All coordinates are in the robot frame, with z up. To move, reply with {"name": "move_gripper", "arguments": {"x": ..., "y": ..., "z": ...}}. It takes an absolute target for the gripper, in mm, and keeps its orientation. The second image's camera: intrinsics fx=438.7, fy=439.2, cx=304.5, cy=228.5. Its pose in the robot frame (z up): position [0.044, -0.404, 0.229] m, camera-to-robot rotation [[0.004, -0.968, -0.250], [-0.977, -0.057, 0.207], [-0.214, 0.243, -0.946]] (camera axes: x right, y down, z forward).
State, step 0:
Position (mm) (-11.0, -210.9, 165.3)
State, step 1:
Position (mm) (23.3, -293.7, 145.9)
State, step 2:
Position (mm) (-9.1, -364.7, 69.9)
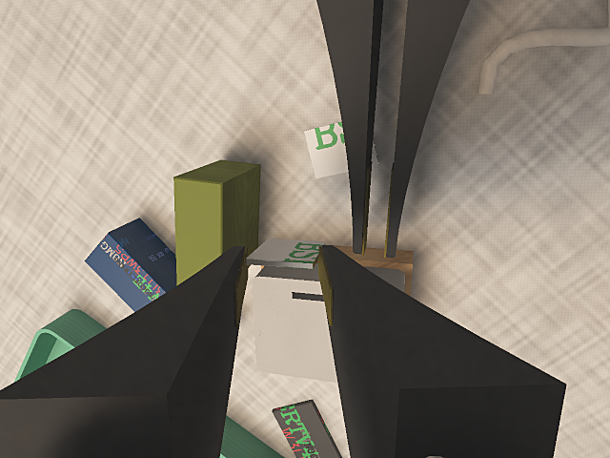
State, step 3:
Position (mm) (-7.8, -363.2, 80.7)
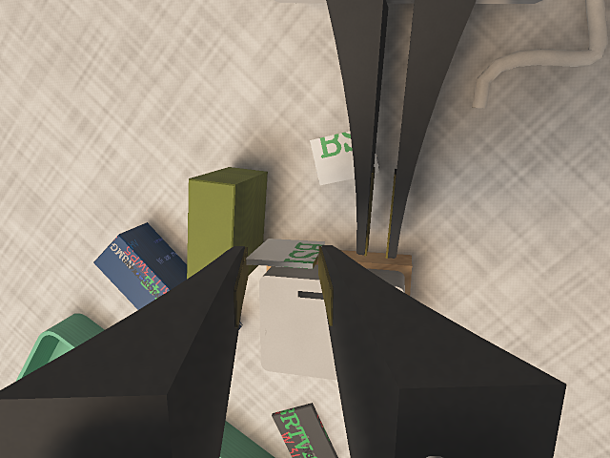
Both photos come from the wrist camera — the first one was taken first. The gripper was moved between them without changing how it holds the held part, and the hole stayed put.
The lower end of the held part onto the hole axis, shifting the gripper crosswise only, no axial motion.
{"name": "move_gripper", "arguments": {"x": -39.1, "y": -371.7, "z": 80.7}}
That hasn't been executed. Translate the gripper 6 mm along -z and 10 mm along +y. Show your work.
Now at (-7.8, -363.2, 80.7)
Move by (0.0, 10.0, -6.0)
x: -7.8 + 0.0 = -7.8
y: -363.2 + 10.0 = -353.2
z: 80.7 - 6.0 = 74.7
Answer: {"name": "move_gripper", "arguments": {"x": -7.8, "y": -353.2, "z": 74.7}}
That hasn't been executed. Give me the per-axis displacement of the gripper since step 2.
(1.3, 1.5, 10.8)
